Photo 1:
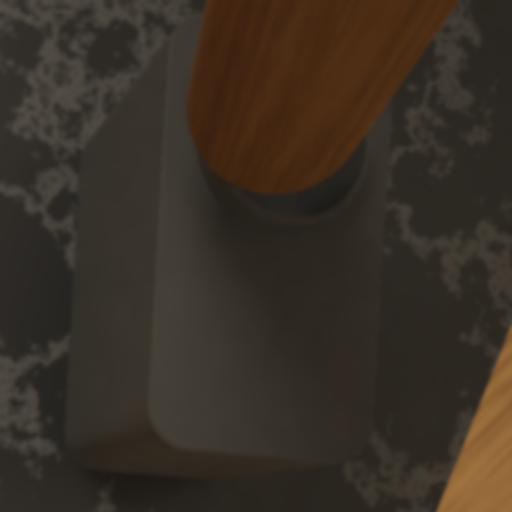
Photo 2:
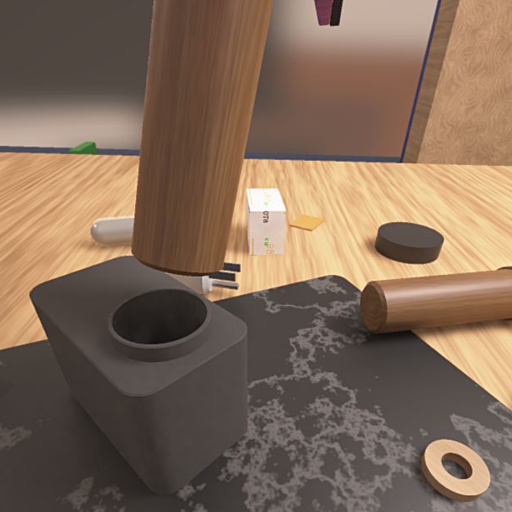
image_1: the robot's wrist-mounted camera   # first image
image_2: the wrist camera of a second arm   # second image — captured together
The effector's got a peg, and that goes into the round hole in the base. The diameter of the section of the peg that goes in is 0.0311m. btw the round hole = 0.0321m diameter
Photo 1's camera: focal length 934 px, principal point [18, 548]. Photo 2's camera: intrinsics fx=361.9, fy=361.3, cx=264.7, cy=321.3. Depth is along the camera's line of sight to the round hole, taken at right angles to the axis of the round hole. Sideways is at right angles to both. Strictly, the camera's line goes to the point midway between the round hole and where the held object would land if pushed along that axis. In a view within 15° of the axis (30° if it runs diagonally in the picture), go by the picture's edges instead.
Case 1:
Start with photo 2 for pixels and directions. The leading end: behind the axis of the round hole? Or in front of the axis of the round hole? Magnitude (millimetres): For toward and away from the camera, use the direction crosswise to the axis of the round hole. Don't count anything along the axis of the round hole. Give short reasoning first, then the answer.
Photo 2: leading end at [178, 263], round hole at [160, 314]
Photo 1: leading end at [275, 108], round hole at [293, 133]
Let g be the gap along the axis, d the offset away from photo 2's camera, and s the offset to the right in photo 2
s ≈ 8.4 mm
In photo 2 it looks 16.5 mm out along the axis: 0.82 g + 0.57 d - 0.02 s = 16.5
In photo 1 it looks -0.2 mm out along the axis: 0.6 g - 0.76 d - 0.24 s = -0.2
Solving: g = 14.2 mm, d = 8.8 mm
Answer: behind, 8.8 mm

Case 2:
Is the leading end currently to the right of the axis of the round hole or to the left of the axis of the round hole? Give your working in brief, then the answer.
Leading end at [178, 263], round hole at [160, 314]
Gap along the axis ≈ 14.2 mm
Pushed straight in, it lands at [182, 297]
Its miss has a component of 24.0 px to the right
Scale that way ≈ 2.87 px/mm
Offset = 24.0 / 2.87 = 8.4 mm
Answer: right

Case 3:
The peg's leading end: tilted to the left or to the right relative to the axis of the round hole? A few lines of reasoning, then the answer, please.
Leading end at [178, 263]
50 mm back along its center line: [200, 102]
If it were straight, that would be at [156, 94]
The difference has a component of 46.9 px to the right
At about 3.61 px/mm, that's 46.9 / 3.61 = 13.0 mm
Its back end leans asin(13.0 / 50) = 15° that way, so its leading end points to the left
Answer: left

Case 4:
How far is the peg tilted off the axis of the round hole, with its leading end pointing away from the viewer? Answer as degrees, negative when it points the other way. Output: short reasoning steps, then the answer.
If it were straight, the peg would be seen about 63° from end-on
It's seen about 75° from end-on
Its back end leans 75 - 63 = 12° away from the viewer, so its leading end points toward the viewer
Answer: -12

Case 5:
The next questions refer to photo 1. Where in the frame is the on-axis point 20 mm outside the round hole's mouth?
[354, 84]

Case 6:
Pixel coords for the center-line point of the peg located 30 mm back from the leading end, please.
[314, 16]

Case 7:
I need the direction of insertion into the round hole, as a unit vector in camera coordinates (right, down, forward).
[-0.24, -0.02, 0.97]

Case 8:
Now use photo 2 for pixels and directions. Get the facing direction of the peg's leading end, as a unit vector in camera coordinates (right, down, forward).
[-0.22, 0.91, 0.36]

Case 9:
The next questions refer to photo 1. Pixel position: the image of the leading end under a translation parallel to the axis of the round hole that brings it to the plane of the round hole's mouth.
[236, 141]
